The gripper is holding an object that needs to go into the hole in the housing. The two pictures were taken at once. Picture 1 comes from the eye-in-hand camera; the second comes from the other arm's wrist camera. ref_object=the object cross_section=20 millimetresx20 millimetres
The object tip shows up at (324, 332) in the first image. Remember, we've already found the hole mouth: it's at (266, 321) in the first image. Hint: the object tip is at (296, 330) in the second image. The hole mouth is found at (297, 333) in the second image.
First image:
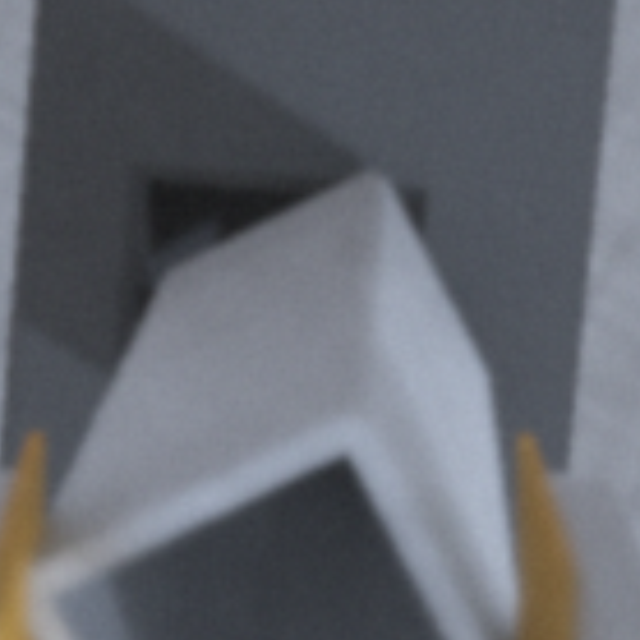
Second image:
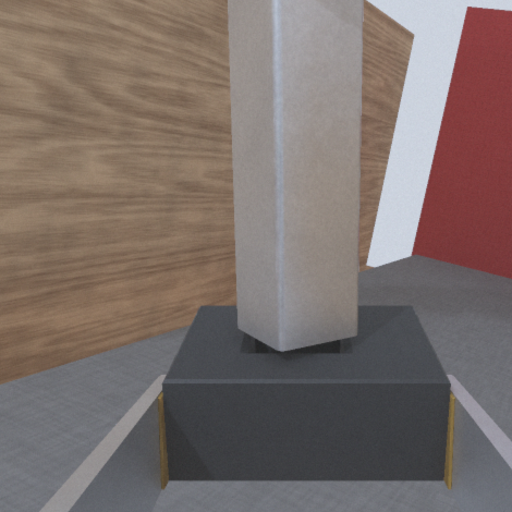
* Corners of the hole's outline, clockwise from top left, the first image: (147, 181), (407, 204), (383, 459), (126, 436)
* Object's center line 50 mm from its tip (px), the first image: (301, 492)
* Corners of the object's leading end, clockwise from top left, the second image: (235, 326), (310, 313), (360, 335), (280, 352)
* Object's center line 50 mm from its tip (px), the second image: (294, 93)
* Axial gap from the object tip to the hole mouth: 2 mm
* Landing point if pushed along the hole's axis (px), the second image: (296, 340)
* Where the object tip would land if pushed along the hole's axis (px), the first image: (324, 326)
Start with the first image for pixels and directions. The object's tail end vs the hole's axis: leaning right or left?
Left
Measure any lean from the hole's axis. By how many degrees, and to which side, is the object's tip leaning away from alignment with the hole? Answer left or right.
3 degrees, right
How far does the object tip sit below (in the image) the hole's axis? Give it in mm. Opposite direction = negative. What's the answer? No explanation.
0
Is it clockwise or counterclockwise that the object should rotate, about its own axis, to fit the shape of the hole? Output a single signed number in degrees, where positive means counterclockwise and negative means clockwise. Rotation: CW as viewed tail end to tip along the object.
-32
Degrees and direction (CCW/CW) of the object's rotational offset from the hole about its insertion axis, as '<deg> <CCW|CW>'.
32 CCW
